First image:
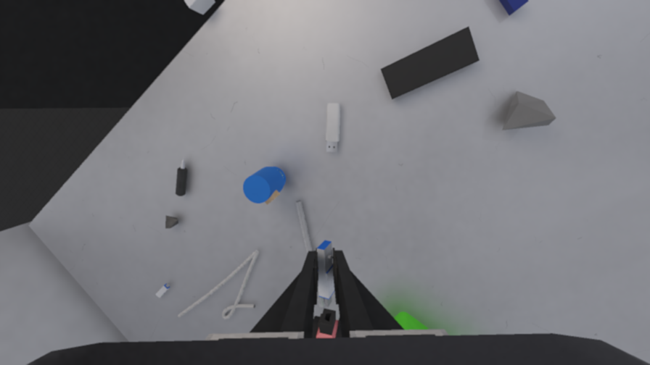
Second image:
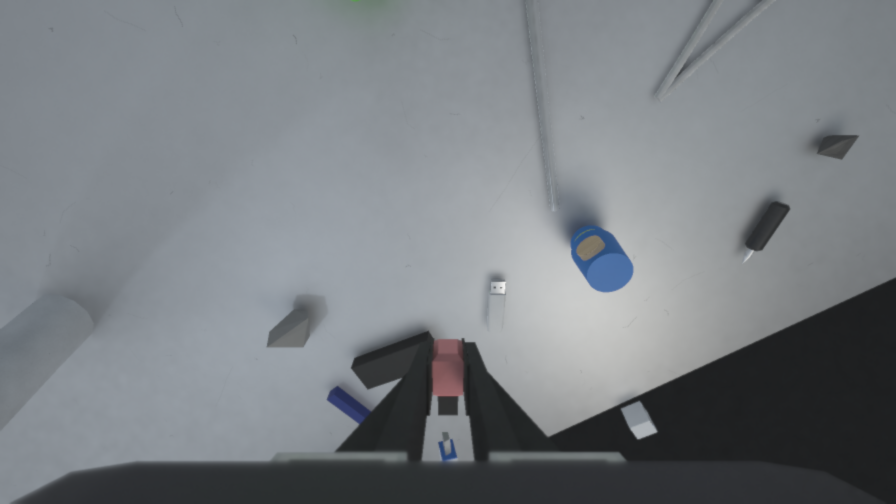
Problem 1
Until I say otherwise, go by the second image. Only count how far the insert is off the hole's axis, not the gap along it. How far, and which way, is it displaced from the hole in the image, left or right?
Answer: 1 mm left

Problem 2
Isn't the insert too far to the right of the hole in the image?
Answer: No

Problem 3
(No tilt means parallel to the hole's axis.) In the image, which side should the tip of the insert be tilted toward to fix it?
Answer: Right

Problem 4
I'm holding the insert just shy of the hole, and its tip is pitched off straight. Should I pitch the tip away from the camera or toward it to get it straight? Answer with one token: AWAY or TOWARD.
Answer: AWAY

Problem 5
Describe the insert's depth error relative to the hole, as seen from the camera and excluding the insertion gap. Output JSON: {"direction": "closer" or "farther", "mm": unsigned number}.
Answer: {"direction": "closer", "mm": 1}

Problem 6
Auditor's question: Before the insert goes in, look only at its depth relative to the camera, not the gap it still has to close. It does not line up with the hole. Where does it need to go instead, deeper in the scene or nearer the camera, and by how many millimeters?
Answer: Deeper in the scene, 1 mm
